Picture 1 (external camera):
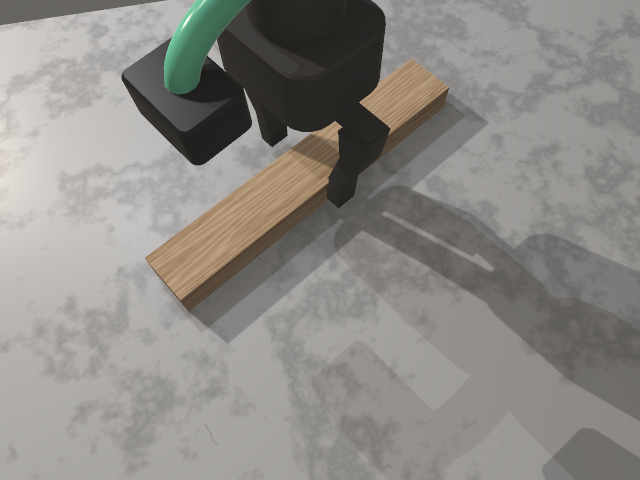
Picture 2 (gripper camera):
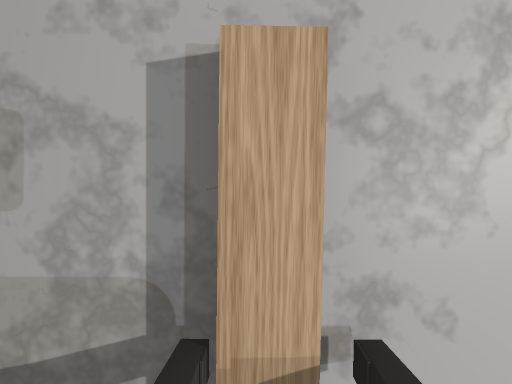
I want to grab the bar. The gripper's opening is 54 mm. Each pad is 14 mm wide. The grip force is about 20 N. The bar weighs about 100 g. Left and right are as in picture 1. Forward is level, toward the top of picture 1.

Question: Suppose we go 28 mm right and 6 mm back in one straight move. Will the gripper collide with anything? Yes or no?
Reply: Yes
